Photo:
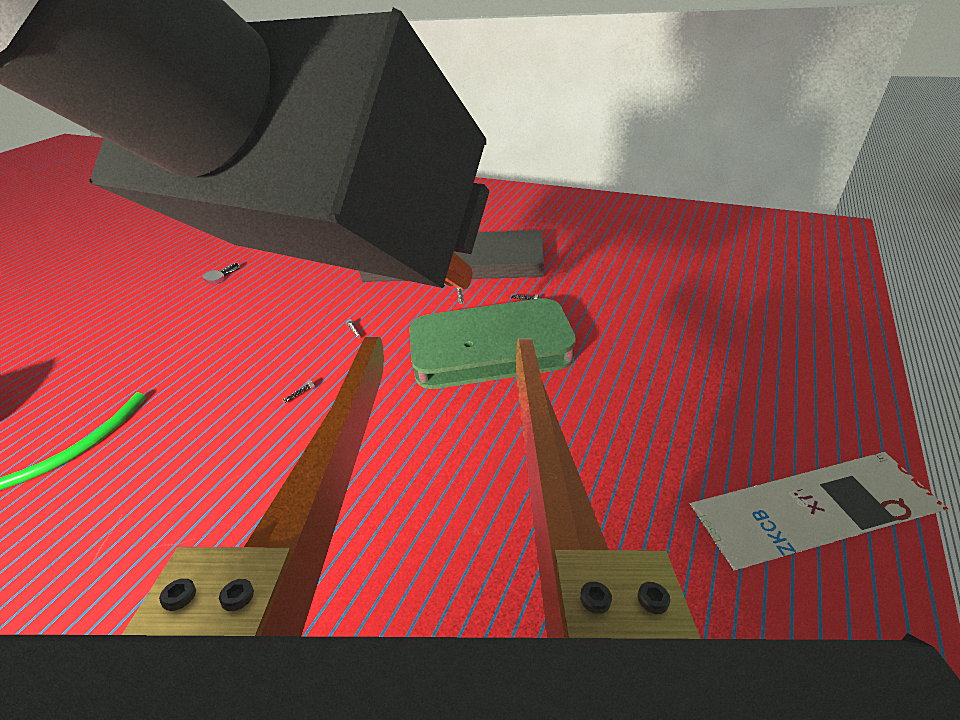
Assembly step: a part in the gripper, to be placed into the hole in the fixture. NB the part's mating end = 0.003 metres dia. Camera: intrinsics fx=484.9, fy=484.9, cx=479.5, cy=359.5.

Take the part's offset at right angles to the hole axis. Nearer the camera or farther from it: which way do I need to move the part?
Nearer the camera.

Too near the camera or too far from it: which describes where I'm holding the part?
Too far from it.

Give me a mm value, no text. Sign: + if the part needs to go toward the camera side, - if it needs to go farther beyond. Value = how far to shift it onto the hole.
4.6

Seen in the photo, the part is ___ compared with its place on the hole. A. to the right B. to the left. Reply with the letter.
B

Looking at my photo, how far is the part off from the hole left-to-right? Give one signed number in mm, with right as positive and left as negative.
-1.3 mm

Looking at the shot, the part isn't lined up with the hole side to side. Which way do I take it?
Right
